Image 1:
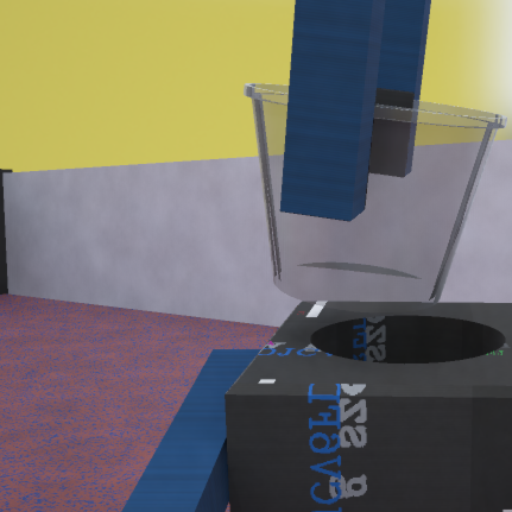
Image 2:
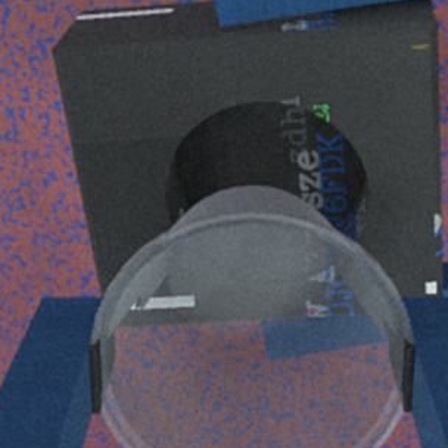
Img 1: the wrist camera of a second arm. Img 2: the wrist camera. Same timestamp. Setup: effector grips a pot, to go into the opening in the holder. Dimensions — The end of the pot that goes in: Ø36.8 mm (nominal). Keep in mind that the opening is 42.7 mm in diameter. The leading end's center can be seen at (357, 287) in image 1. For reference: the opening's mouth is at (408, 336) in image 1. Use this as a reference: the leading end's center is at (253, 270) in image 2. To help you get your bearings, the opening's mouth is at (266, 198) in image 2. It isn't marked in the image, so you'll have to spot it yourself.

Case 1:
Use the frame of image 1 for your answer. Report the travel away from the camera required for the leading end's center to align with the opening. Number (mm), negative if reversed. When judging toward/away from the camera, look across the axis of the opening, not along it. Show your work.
Image 1: leading end at (357, 287), opening at (408, 336)
Image 2: leading end at (253, 270), opening at (266, 198)
Let g be the gap along the axis, d the offset away from image 1's camera, and s the offset to the right in image 1
s ≈ -11.0 mm
In image 1 it looks 11.0 mm out along the axis: 0.97 g + 0.24 d + 0.01 s = 11.0
In image 2 it looks -0.9 mm across the axis (right is positive): -0.96 d - 0.27 s = -0.9
Solving: g = 10.5 mm, d = 4.0 mm
=> -4.0
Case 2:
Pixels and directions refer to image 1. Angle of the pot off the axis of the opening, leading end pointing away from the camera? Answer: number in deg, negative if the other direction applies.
5
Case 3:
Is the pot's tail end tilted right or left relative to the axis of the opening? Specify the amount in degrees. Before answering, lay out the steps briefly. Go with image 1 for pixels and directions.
Leading end at (357, 287)
30 mm back along its center line: (372, 150)
If it were straight, that would be at (356, 149)
The difference has a component of 16.1 px right
At about 4.72 px/mm, that's 16.1 / 4.72 = 3.4 mm
Its tail end leans asin(3.4 / 30) = 7° that way, so its leading end points left
=> Right, 7°
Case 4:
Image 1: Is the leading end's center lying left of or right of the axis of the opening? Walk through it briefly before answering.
Leading end at (357, 287), opening at (408, 336)
Gap along the axis ≈ 10.4 mm
Pushed straight in, it lands at (358, 332)
Its miss has a component of 49.8 px left
Scale that way ≈ 4.52 px/mm
Offset = 49.8 / 4.52 = 11.0 mm
=> Left
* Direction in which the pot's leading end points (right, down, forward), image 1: [-0.12, 0.95, 0.28]
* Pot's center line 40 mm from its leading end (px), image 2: (252, 364)
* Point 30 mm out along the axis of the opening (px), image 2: (257, 270)
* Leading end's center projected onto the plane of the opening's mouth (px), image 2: (256, 246)
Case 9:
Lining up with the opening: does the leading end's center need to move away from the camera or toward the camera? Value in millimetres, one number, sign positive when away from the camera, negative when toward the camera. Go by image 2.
-11.7
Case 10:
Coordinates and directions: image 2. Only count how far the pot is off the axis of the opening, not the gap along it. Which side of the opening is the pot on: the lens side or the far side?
the far side
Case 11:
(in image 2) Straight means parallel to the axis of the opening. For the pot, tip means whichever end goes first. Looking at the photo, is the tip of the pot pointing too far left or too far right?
It's pointing too far left.
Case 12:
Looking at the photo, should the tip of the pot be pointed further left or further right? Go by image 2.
It should be pointed further right.
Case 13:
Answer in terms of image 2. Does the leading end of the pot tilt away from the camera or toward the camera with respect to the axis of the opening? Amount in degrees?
Away, 8°
